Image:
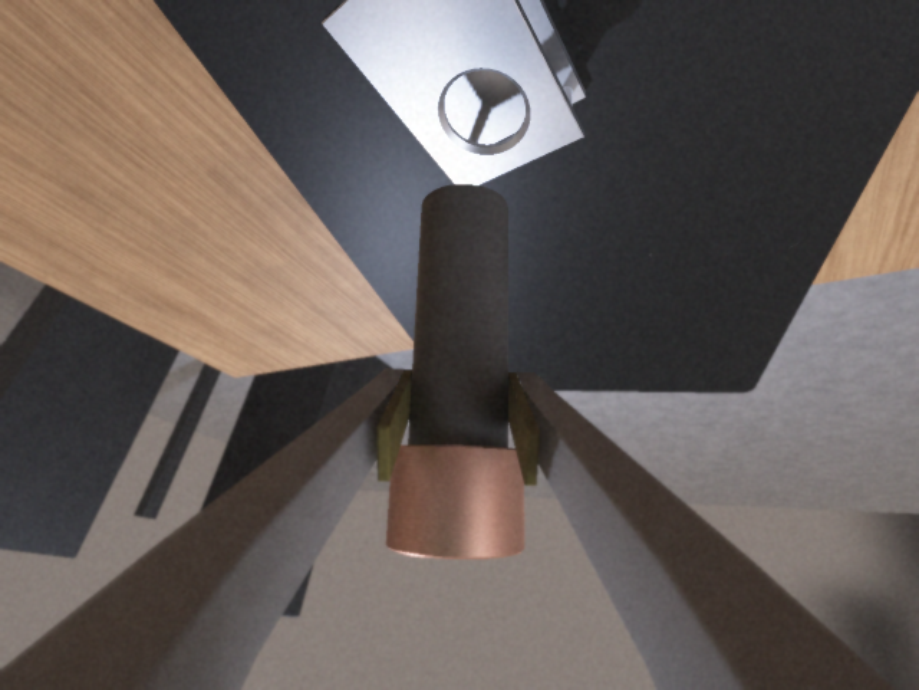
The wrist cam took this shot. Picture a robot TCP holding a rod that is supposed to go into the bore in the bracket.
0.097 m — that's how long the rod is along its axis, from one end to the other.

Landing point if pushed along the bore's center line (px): [483, 115]
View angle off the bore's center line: 35 degrees
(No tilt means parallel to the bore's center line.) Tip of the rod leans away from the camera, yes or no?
No
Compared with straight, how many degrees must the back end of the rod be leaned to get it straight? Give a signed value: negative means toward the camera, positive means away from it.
-12°
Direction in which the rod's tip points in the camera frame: [0.03, -0.96, 0.27]
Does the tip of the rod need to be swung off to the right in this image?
Yes.
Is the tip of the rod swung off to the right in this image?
No.
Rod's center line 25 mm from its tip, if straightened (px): [452, 274]
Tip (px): [464, 210]
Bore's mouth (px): [483, 115]
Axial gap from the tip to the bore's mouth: 46.5 mm
